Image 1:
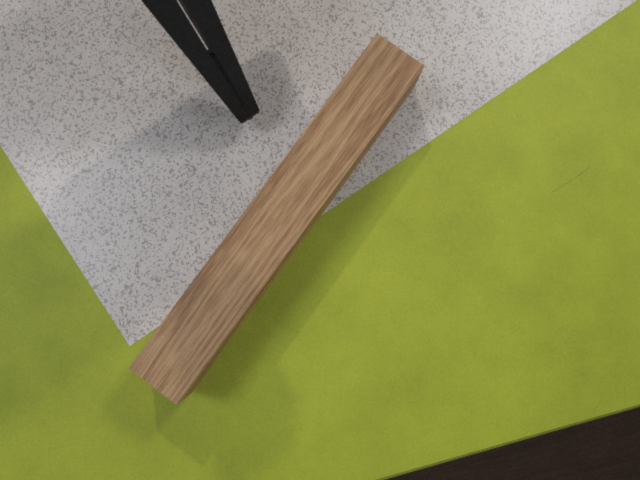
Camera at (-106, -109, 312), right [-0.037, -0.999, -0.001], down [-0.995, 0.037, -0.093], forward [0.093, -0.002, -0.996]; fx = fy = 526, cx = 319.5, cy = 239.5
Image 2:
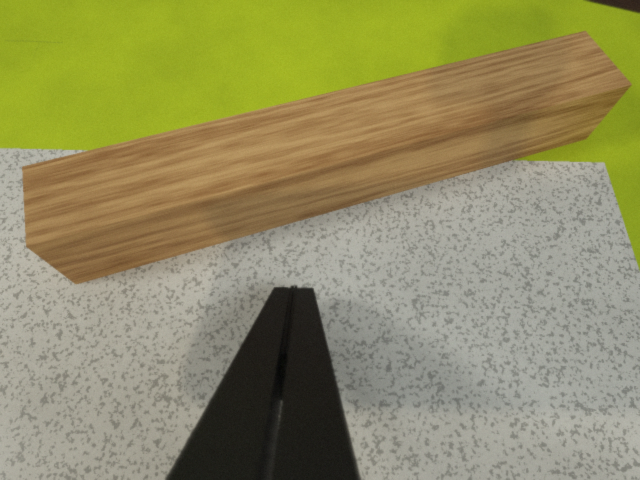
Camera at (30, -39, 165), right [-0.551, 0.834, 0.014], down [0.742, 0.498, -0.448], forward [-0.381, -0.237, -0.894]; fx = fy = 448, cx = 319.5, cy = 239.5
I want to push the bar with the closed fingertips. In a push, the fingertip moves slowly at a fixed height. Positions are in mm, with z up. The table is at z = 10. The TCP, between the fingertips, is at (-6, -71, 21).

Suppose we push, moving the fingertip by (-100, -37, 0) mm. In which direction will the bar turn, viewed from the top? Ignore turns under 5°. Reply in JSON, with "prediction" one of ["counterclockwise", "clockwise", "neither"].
{"prediction": "clockwise"}

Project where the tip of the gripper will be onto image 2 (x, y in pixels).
(355, 79)
